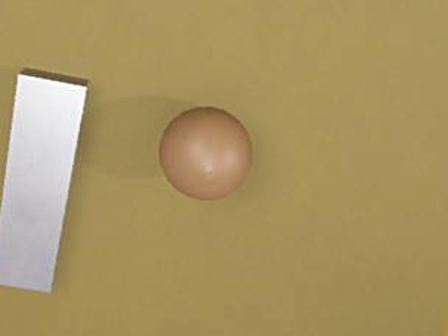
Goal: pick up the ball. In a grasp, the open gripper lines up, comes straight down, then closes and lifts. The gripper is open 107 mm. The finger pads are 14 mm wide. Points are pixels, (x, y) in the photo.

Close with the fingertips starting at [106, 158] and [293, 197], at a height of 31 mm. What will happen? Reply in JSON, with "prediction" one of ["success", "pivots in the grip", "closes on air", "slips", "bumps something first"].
{"prediction": "success"}
